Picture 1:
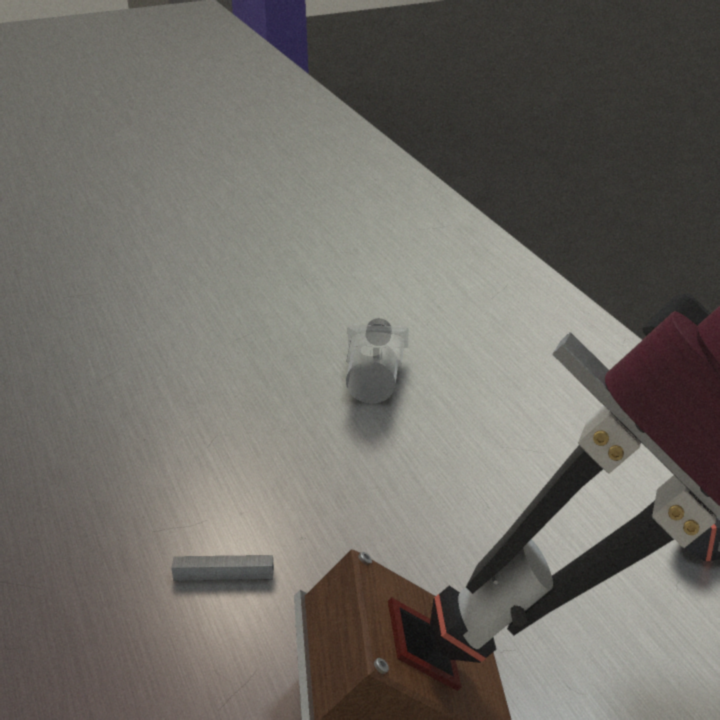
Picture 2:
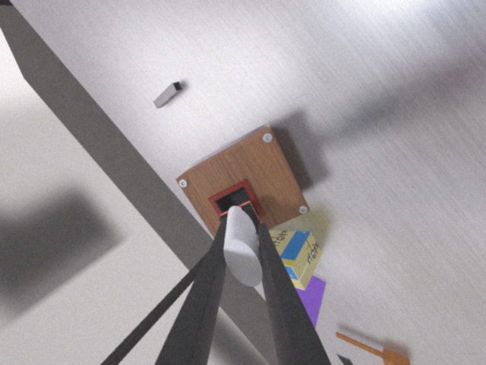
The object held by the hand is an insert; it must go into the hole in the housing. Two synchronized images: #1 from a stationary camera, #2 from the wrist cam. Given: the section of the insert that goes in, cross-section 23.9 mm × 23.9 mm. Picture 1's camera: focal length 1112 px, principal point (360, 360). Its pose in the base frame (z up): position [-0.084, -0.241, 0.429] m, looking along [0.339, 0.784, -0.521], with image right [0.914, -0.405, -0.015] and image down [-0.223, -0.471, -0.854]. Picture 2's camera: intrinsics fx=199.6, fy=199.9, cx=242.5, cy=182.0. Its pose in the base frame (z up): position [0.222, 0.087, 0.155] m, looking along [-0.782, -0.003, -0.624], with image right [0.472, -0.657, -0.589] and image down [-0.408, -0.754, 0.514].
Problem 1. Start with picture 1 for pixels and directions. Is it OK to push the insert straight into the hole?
Not yet. Tilt the insert's rear end 2.0 degrees up in the image, pivoting on its leading end. Shift the insert 5 mm up in the image and 3 mm away from the camera. Then push it straight in.

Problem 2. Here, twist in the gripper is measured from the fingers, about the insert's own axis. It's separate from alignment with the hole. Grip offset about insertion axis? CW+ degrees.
-26.4°

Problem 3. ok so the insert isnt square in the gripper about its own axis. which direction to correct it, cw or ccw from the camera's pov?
cw
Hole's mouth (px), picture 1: (426, 641)
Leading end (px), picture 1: (439, 644)
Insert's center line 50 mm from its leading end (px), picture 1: (521, 575)
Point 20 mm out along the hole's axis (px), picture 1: (456, 613)
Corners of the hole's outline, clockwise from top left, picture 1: (400, 608), (442, 632), (452, 674), (408, 651)
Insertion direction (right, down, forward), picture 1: [-0.64, 0.69, 0.35]
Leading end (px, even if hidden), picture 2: (242, 214)
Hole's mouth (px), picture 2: (237, 207)
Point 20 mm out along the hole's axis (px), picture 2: (235, 218)
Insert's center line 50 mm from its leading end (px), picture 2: (243, 252)
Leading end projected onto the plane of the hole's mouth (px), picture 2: (242, 211)
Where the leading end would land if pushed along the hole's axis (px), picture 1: (431, 651)

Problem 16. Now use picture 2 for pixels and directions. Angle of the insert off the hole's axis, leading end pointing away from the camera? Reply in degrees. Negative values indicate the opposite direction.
1.1
